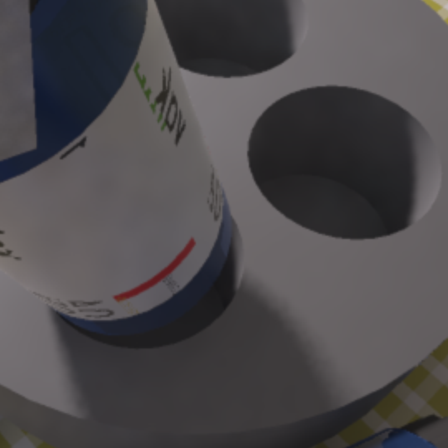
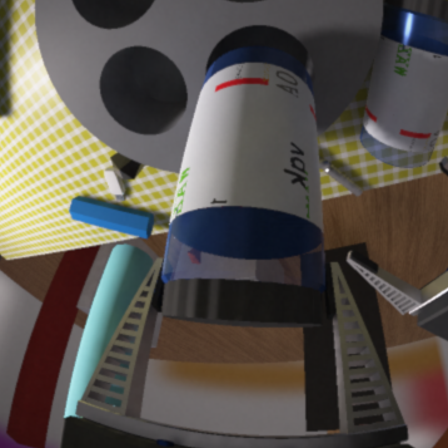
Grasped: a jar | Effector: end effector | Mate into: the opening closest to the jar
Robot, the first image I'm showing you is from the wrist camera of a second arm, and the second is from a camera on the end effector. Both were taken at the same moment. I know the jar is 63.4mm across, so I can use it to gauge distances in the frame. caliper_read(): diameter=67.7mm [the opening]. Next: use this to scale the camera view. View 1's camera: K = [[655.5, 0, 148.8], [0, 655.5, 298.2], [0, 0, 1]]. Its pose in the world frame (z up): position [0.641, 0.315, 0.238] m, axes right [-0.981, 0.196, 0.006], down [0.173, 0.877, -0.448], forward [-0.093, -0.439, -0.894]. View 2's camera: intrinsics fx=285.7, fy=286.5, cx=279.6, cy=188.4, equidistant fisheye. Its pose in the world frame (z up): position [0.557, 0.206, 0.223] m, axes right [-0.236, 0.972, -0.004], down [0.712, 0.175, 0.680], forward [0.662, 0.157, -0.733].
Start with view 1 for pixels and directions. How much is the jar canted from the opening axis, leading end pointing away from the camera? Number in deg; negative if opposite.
7

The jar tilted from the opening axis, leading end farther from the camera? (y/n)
yes

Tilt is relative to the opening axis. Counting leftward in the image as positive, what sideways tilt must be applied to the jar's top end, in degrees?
-17°

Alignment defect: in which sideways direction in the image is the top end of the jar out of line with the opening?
Left
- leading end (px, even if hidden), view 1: [130, 238]
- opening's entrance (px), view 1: [139, 252]
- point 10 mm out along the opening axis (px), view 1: [139, 235]
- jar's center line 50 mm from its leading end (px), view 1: [67, 153]
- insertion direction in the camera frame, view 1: [-0.01, 0.45, 0.89]
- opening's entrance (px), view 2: [259, 78]
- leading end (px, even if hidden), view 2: [258, 89]
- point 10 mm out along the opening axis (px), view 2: [258, 84]
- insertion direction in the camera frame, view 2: [0.00, -0.68, 0.73]
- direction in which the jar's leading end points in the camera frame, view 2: [0.01, -0.87, 0.49]
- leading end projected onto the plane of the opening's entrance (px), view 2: [259, 82]
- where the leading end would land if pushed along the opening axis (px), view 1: [131, 255]

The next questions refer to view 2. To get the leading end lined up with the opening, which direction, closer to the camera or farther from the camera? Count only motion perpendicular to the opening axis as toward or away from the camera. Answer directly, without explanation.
closer

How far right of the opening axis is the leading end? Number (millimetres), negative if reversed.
0.6

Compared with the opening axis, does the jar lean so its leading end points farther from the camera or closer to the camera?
closer

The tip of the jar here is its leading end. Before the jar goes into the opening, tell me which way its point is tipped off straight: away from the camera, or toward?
Toward
